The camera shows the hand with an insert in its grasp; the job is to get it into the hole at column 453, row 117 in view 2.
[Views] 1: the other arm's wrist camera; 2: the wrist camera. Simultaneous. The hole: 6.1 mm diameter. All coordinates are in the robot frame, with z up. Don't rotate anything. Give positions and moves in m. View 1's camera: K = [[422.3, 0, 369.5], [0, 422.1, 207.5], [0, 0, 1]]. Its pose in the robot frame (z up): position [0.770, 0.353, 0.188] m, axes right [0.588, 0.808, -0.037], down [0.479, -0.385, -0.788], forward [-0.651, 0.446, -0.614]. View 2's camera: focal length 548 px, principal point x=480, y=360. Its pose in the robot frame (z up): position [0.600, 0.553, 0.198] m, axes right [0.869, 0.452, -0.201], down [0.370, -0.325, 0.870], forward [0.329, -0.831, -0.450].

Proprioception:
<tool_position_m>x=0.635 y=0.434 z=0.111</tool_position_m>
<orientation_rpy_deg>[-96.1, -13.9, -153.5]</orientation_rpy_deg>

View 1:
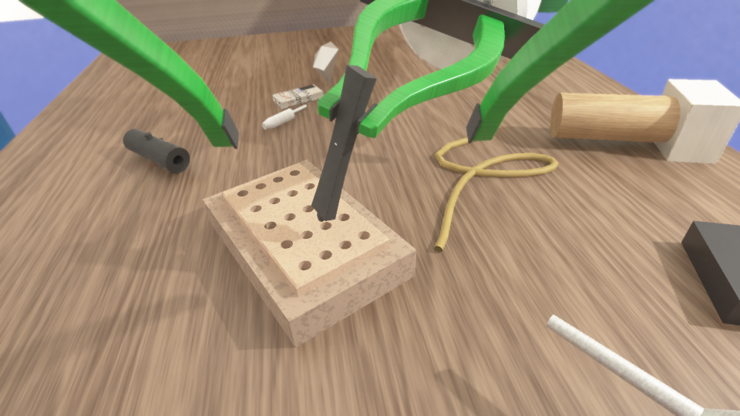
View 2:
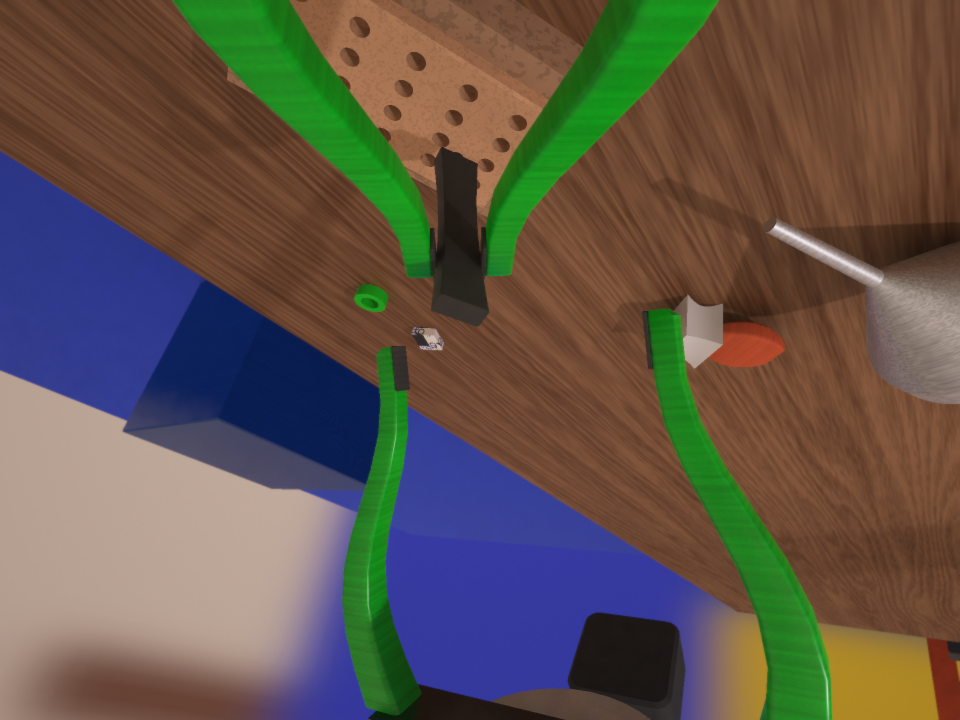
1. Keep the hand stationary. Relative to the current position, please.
x=0.000 y=0.000 z=0.000
